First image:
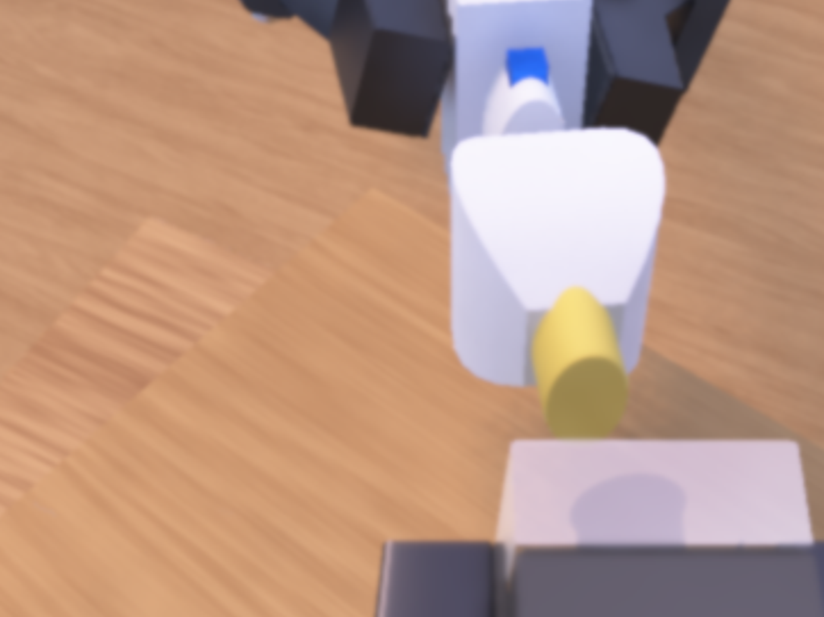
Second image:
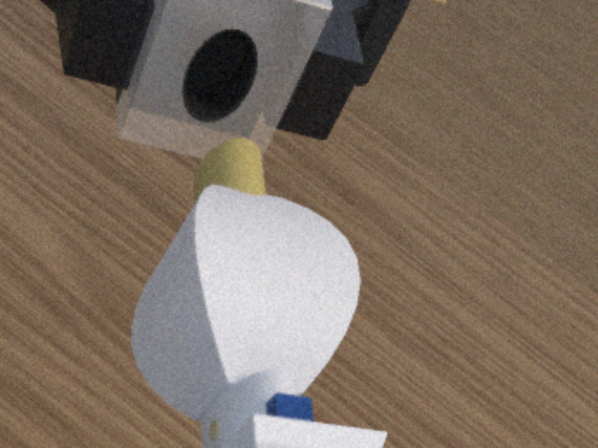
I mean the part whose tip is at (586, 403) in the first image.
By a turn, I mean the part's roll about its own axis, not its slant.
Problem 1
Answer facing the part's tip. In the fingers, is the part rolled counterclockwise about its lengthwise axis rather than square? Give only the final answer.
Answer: yes
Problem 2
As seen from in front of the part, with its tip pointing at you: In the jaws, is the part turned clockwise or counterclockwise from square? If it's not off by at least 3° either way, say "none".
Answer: counterclockwise
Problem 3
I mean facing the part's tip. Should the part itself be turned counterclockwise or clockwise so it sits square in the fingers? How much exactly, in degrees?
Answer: clockwise, 16.5°
